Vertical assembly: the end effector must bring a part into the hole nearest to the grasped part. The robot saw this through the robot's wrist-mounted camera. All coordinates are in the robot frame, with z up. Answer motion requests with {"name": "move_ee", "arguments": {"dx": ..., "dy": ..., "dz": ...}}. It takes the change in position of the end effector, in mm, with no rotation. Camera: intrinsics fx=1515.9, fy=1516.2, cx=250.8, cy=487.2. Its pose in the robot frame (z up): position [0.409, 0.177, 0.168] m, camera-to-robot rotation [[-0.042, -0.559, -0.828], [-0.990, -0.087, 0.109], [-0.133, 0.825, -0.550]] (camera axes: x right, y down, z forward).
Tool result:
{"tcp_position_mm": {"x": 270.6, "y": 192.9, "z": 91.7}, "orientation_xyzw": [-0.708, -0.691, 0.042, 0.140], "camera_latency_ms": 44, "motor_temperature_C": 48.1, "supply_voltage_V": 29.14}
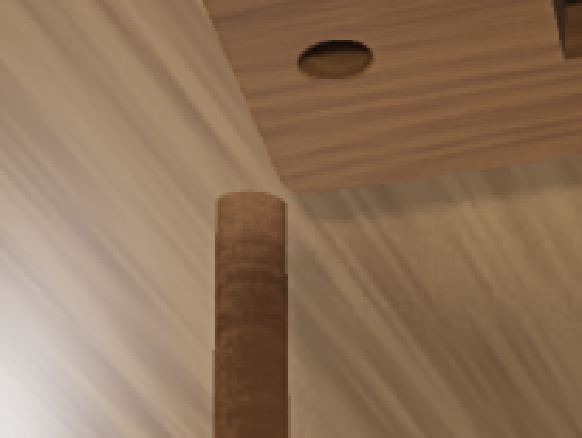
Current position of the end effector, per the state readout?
{"x": 270.6, "y": 192.9, "z": 91.7}
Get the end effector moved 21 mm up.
{"name": "move_ee", "arguments": {"dx": 0.0, "dy": 0.0, "dz": 21.0}}
